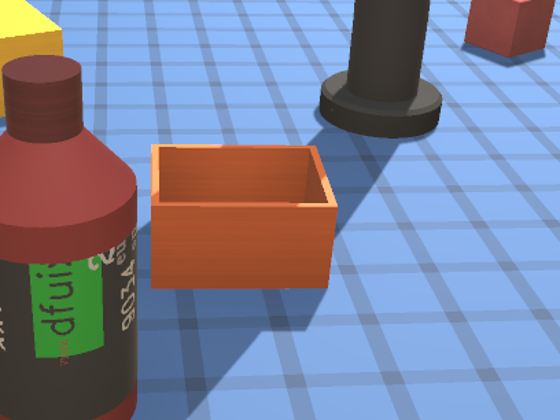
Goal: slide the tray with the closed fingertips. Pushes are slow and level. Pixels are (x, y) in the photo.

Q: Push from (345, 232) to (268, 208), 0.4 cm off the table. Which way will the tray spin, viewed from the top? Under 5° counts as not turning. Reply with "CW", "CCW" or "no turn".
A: CCW
